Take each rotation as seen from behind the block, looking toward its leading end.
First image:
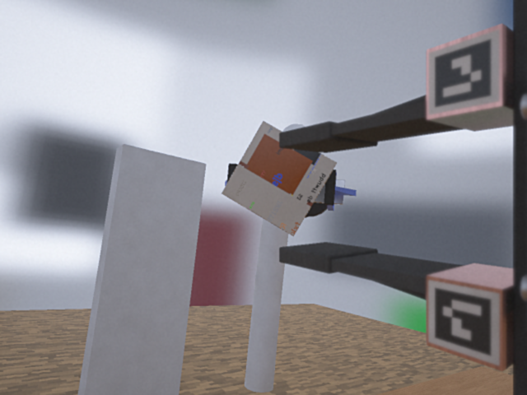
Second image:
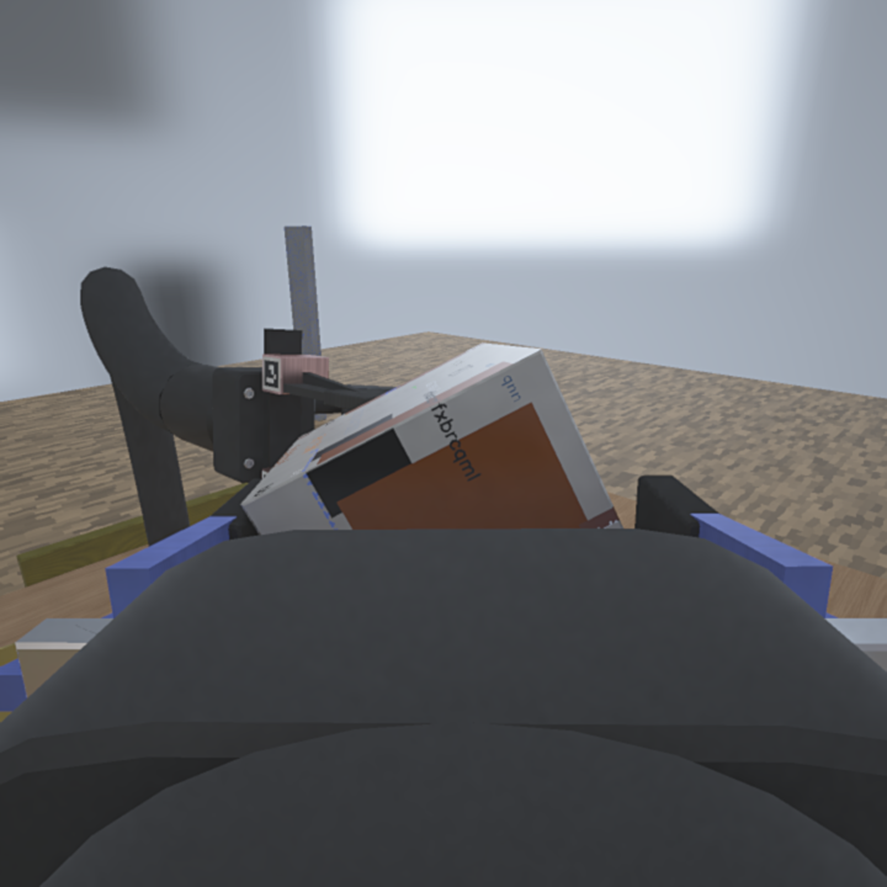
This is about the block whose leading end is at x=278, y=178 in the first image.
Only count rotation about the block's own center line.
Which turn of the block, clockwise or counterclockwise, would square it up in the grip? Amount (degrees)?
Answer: clockwise, 26°
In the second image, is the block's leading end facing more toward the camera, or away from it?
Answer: away
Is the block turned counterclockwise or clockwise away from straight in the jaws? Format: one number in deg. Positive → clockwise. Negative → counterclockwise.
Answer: -26
